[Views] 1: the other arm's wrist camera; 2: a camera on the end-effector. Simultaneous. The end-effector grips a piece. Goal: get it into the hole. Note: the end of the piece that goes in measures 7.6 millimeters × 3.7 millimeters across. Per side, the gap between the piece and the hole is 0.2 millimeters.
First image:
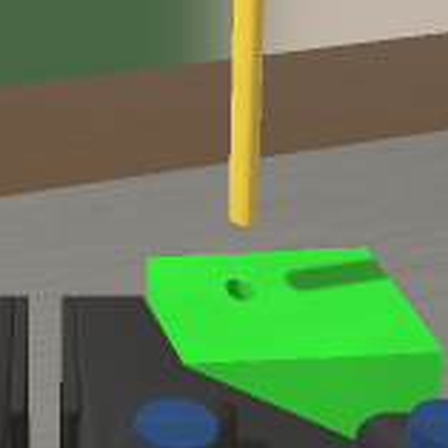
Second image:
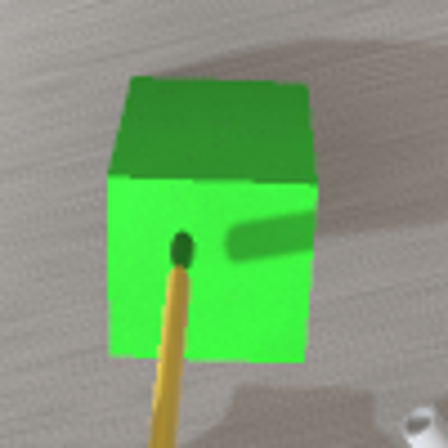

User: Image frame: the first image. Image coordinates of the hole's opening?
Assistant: (240, 289)
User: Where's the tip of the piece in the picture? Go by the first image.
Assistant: (242, 218)
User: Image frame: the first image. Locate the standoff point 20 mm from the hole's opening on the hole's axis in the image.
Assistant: (244, 158)
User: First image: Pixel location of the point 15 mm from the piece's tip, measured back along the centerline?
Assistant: (245, 115)
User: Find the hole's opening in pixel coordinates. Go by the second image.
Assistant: (183, 252)
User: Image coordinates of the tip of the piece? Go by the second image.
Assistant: (179, 286)
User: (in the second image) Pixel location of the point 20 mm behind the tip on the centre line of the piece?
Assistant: (171, 355)
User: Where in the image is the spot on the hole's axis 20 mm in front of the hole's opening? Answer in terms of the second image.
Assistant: (176, 314)
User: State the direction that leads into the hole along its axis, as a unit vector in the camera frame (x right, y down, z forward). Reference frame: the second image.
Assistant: [0.01, -0.49, 0.87]
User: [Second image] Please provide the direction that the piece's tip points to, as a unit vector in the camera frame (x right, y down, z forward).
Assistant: [0.01, -0.49, 0.87]
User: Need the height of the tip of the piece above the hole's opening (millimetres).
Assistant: 11
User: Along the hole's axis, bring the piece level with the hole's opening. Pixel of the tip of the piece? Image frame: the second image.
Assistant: (182, 252)
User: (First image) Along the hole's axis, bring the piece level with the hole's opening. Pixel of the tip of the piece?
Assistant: (240, 289)
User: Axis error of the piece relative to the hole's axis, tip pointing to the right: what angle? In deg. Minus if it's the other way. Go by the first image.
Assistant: 0
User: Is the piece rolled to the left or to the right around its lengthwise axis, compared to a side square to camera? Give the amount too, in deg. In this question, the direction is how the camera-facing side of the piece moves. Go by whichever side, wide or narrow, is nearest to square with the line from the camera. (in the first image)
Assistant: 10° right
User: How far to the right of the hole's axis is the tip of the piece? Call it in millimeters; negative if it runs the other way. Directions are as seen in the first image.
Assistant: 0
